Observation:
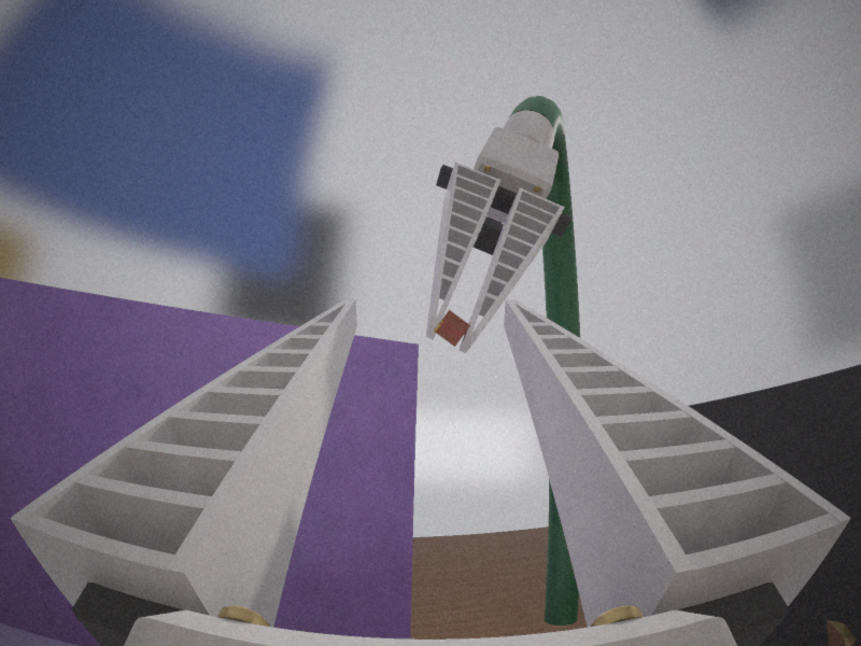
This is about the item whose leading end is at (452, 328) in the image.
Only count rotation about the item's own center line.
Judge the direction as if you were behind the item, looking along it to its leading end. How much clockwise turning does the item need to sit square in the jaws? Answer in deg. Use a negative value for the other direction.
14
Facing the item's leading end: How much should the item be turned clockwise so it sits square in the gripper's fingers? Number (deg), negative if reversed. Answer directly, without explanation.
-14
